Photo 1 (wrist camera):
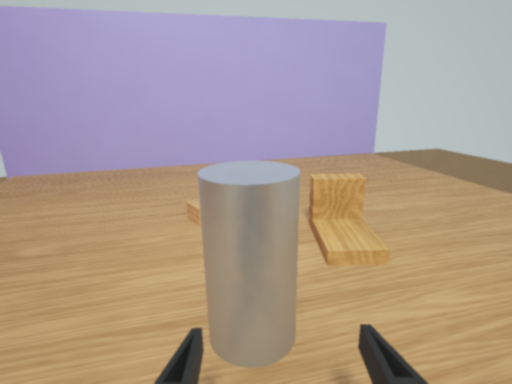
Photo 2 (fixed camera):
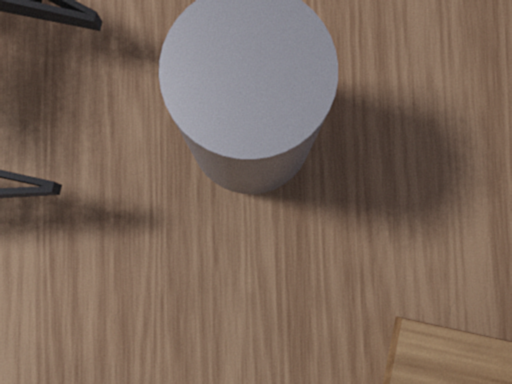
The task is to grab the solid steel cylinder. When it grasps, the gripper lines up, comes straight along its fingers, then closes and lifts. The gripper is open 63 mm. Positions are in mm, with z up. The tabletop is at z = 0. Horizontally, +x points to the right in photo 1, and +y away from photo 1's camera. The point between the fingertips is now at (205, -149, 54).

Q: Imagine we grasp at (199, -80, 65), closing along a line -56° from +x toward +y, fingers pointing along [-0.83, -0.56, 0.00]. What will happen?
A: A finger hits the stepped block on the way in.
